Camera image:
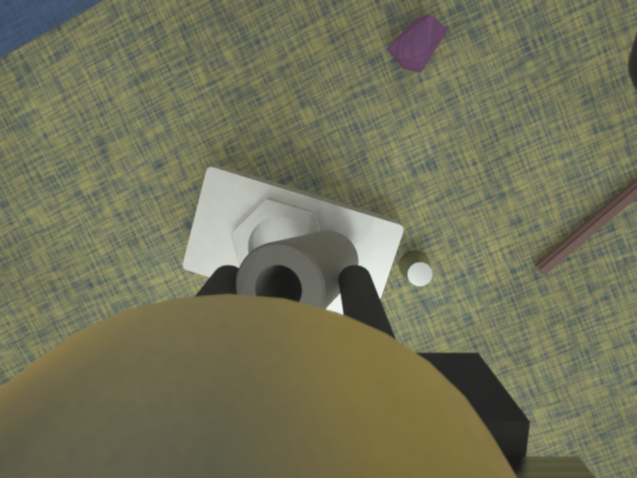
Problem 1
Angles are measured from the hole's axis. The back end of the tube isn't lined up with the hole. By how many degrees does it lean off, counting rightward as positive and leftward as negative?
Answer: -9°
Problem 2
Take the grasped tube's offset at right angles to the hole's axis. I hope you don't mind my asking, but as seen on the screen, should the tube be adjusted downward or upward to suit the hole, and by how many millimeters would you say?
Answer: Upward, 4 mm
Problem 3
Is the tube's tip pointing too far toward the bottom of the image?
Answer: Yes
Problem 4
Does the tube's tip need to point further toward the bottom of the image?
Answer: No
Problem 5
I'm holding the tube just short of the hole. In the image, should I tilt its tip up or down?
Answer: Up
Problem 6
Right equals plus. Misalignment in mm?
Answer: 28 mm
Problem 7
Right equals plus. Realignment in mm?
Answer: -28 mm
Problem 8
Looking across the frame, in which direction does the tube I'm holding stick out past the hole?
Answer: To the right.
